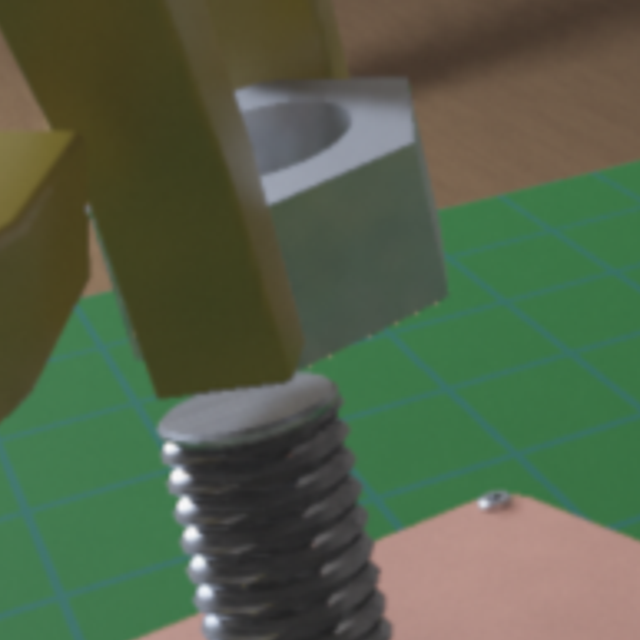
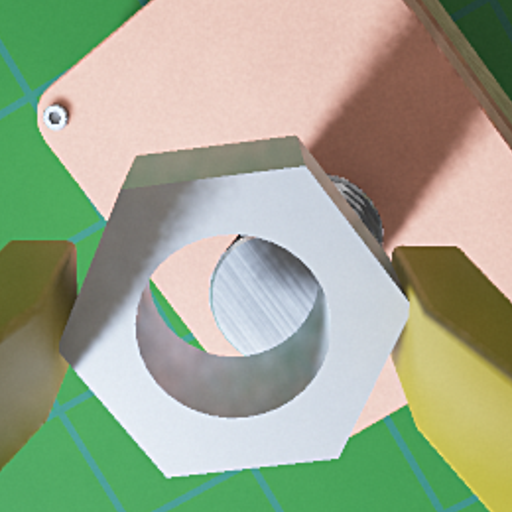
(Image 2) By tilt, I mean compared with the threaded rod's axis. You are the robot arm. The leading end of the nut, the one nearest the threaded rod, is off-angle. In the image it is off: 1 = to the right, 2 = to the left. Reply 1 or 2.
2
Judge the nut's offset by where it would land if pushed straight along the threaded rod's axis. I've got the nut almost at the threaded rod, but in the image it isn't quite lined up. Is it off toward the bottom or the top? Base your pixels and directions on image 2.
top
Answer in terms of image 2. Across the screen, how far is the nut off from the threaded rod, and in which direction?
4.3 mm to the left
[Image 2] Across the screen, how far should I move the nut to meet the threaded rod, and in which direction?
4.3 mm to the right
